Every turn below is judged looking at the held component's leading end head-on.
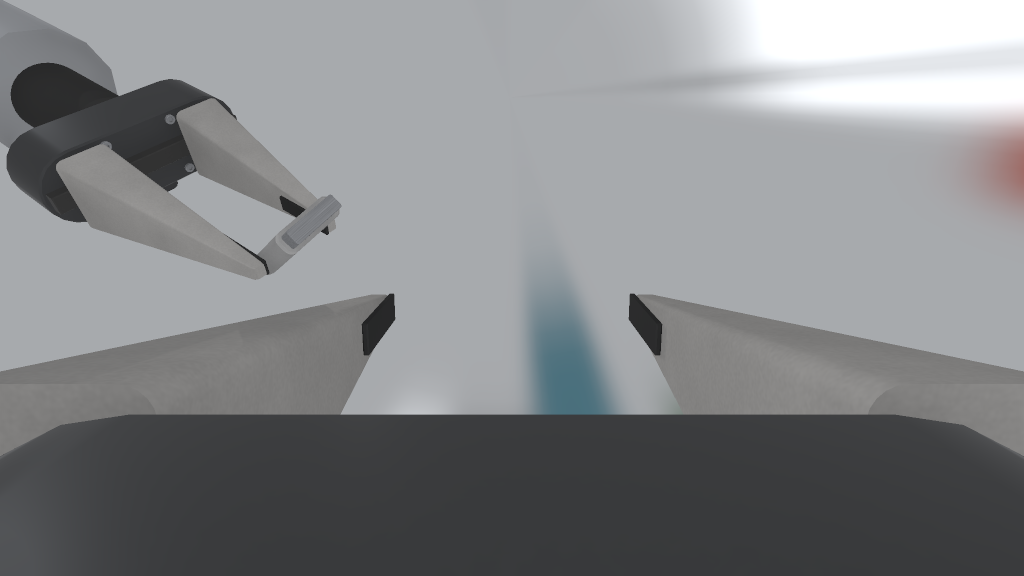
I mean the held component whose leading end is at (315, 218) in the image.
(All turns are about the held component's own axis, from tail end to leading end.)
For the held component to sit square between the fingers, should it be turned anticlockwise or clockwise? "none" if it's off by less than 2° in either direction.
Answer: Clockwise
